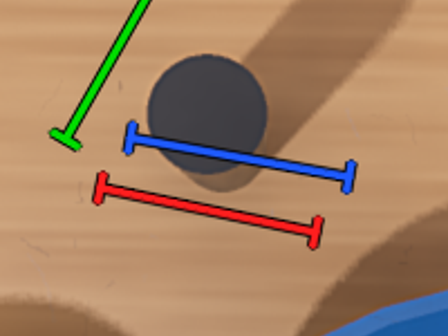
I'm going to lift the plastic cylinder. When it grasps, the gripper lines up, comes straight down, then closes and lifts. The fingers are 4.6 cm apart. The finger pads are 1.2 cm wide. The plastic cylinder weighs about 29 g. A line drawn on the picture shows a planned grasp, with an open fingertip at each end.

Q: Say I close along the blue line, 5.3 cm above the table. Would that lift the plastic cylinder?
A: Yes
